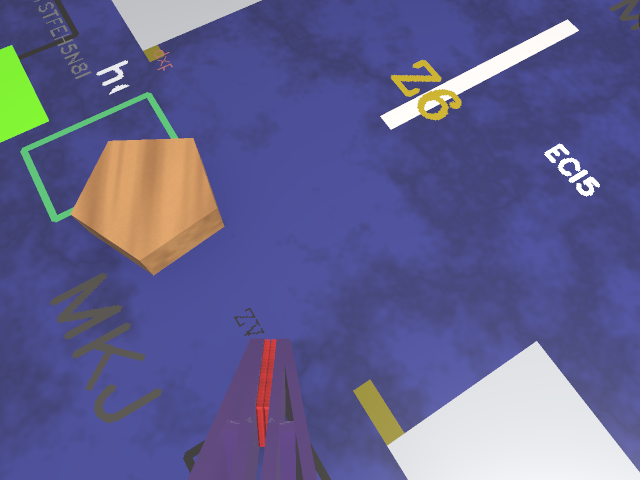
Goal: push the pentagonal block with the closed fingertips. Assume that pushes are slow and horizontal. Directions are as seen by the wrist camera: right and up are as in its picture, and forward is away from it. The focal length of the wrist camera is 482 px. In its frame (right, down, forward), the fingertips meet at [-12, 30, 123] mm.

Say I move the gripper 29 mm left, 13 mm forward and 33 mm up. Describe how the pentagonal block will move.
It slides along with almost no turn.
